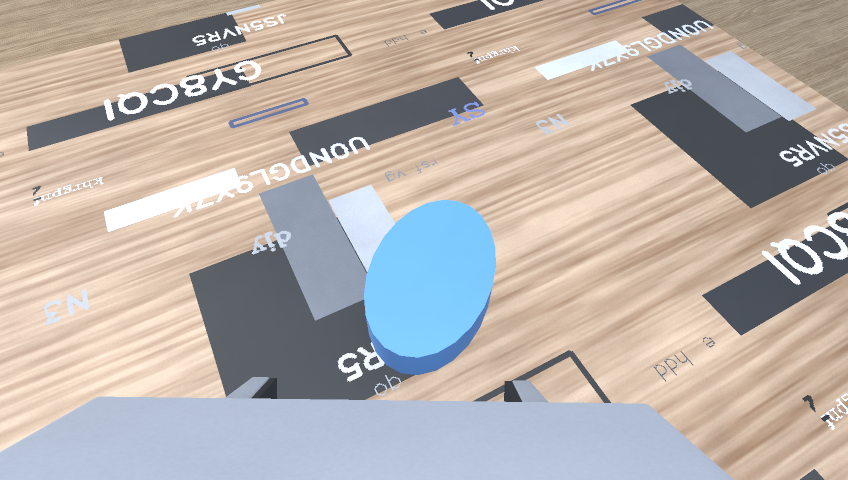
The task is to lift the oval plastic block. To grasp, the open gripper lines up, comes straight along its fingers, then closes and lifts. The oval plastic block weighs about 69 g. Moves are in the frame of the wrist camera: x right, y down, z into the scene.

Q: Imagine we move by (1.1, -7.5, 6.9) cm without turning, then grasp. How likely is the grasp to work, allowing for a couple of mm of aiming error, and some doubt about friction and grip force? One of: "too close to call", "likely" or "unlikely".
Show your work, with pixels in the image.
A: Open fingertips: (347, 177) and (504, 179)
Their height above the table: 5.8 cm
Way in: clear.
Between the pads: nothing. They close 5.4 cm to the side of it.
Answer: unlikely
